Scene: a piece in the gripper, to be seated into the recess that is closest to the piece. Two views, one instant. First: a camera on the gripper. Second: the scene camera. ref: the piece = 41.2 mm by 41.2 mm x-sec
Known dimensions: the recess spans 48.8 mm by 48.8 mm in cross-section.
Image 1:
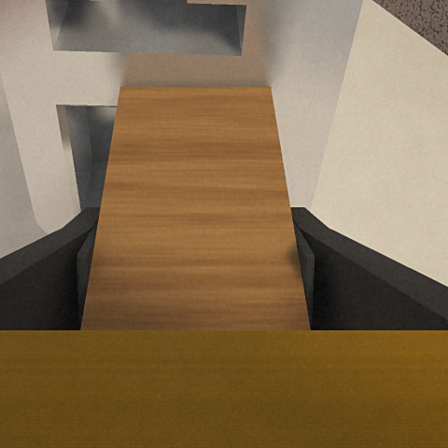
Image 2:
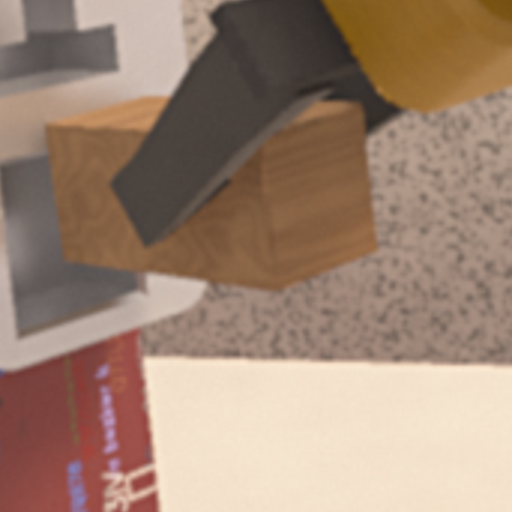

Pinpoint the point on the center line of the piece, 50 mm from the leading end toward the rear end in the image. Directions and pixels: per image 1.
(195, 280)
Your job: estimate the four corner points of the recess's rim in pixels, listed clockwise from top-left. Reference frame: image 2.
(1, 167), (126, 135), (142, 291), (21, 332)
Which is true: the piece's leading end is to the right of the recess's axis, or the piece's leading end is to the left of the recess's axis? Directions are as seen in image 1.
right
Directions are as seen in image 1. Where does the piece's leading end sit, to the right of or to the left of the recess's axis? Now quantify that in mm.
right, 13.3 mm
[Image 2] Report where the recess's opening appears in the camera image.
(74, 231)
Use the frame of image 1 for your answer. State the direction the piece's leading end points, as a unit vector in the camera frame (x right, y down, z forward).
[0.00, -0.68, 0.73]
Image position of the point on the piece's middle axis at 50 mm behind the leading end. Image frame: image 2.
(224, 187)
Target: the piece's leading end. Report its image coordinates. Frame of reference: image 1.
(195, 141)
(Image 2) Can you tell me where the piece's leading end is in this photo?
(103, 176)
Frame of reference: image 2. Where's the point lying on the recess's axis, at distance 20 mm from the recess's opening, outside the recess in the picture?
(120, 237)
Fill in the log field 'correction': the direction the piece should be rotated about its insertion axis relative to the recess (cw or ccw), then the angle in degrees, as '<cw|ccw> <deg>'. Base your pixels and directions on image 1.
cw 2
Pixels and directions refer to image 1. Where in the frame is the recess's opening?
(150, 173)
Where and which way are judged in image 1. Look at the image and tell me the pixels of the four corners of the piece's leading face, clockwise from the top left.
(123, 86), (267, 86), (256, 187), (134, 187)
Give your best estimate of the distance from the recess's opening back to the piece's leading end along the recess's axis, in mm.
0.2 mm
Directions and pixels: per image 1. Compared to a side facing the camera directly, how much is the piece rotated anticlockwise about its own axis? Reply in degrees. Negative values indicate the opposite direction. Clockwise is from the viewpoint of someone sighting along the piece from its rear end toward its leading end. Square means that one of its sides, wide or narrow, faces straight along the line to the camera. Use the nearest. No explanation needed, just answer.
0
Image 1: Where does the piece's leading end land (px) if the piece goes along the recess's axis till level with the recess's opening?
(195, 140)
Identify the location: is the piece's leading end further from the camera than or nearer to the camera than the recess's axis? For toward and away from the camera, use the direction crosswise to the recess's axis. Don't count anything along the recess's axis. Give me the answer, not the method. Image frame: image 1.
nearer
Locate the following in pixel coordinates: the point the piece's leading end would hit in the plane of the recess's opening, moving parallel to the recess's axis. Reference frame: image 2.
(103, 176)
